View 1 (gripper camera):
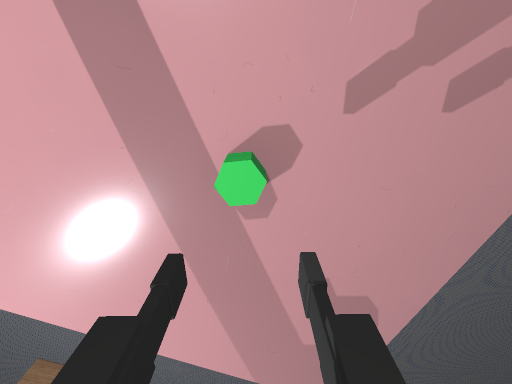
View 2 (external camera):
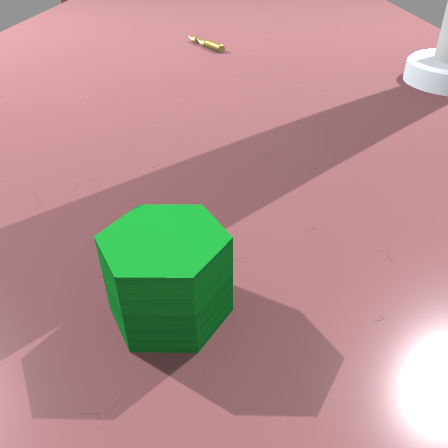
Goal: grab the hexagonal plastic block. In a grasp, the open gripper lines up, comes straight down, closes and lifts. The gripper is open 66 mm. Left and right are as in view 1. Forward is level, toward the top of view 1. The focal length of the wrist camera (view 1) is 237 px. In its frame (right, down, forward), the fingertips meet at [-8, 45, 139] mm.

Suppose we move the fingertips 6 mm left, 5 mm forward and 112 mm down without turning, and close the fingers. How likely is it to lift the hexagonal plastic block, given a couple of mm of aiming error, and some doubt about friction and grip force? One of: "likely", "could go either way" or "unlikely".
could go either way
